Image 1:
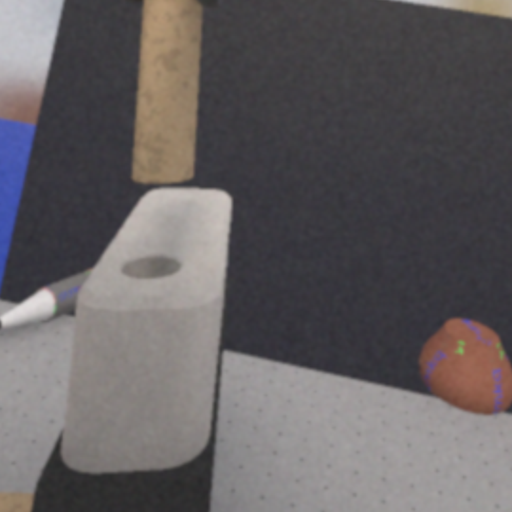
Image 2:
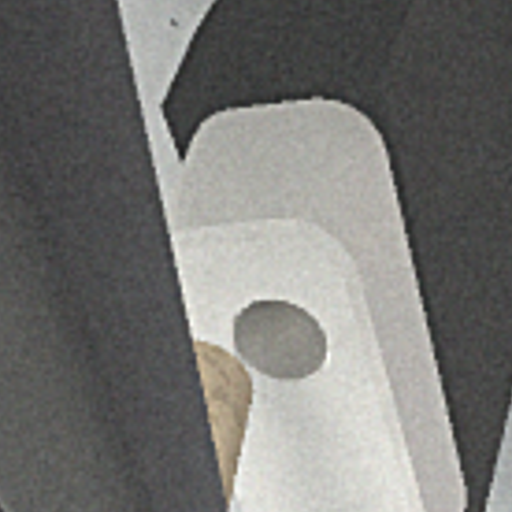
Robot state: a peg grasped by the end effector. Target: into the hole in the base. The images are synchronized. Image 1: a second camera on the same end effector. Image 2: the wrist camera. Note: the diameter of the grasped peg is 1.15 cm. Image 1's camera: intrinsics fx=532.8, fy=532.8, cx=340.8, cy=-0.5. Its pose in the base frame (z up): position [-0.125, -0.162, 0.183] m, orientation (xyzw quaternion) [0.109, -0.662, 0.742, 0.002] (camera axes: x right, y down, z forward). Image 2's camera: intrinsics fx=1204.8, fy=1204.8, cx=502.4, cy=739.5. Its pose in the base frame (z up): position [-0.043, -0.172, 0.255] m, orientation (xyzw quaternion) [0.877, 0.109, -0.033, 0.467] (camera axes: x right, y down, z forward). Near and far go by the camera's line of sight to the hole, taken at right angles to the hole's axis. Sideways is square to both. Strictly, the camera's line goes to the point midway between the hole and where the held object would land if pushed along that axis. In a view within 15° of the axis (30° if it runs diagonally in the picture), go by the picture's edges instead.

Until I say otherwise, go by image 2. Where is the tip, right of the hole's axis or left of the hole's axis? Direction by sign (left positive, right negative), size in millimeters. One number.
+7.3
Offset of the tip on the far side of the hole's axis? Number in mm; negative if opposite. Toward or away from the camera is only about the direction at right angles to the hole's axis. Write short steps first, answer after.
Image 2: tip at [200, 383], hole at [279, 343]
Image 1: tip at [163, 176], hole at [152, 265]
Let g be the gap along the axis, d the offset away from image 2's camera, and s the offset to the right in image 2
s ≈ -7.3 mm
In image 2 it looks 6.8 mm out along the axis: 0.62 g + 0.78 d + 0.03 s = 6.8
In image 1 it looks 15.8 mm out along the axis: 0.93 g + 0.29 d + 0.24 s = 15.8
Solving: g = 21.4 mm, d = -8.0 mm
Final answer: -8.0
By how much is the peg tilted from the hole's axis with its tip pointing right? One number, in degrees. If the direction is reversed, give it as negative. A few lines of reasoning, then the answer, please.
Tip at [200, 383]
10 mm back along its center line: [185, 445]
If it were straight, that would be at [180, 443]
The difference has a component of 4.8 px right
At about 9.98 px/mm, that's 4.8 / 9.98 = 0.5 mm
Its rear end leans asin(0.5 / 10) = 3° that way, so its tip points left
Final answer: -3
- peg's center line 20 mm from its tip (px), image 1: [169, 74]
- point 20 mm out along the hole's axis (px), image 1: [161, 169]
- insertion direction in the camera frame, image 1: [-0.07, 0.99, -0.08]
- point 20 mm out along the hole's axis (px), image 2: [250, 449]
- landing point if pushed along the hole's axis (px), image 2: [237, 269]
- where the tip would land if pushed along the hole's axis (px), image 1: [152, 288]
